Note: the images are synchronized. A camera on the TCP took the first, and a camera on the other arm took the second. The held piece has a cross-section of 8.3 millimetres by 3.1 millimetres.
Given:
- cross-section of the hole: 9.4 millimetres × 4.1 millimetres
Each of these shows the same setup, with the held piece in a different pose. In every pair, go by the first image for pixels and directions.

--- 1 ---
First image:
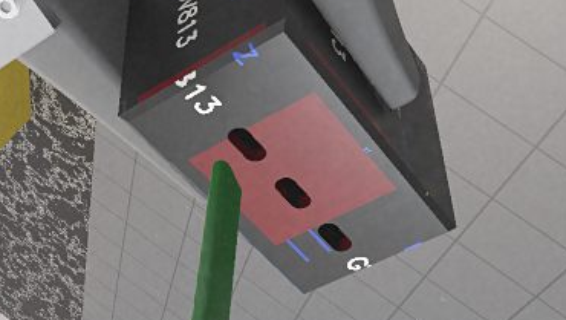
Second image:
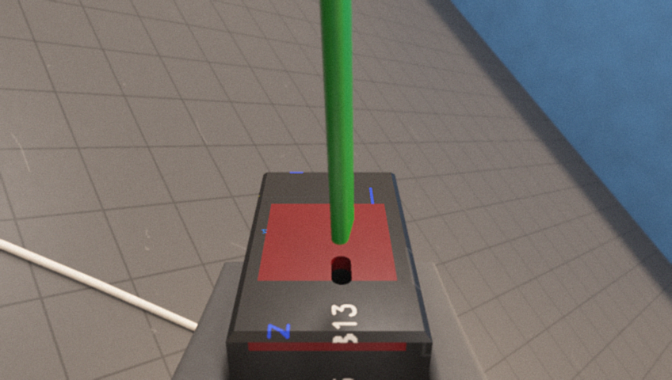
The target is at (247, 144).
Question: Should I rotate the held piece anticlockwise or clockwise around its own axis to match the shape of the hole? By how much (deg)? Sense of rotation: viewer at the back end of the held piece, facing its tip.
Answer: 13° anticlockwise
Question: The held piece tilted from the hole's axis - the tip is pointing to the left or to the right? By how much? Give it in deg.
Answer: 4° right
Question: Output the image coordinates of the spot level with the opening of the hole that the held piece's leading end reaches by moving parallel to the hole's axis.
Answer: (227, 123)
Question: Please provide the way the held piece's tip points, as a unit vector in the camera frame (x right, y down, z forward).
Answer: [0.10, -0.65, 0.75]

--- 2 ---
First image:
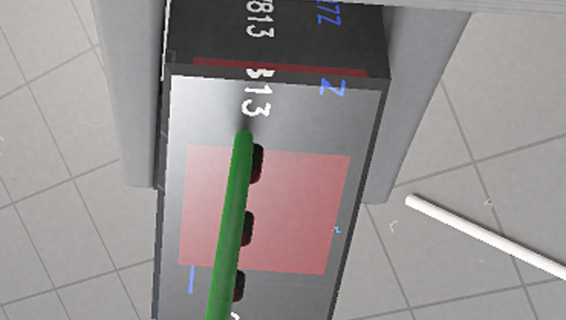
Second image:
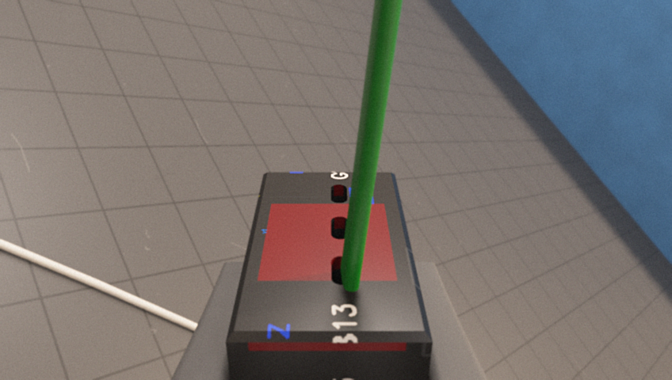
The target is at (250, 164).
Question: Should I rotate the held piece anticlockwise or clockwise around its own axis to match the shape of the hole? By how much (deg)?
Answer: 4° clockwise
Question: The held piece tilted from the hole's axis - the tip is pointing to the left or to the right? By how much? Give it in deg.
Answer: 5° right
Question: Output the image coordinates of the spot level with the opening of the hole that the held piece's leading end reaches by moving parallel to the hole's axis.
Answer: (243, 145)
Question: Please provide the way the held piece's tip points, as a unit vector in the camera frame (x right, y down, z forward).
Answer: [0.14, -0.72, 0.68]
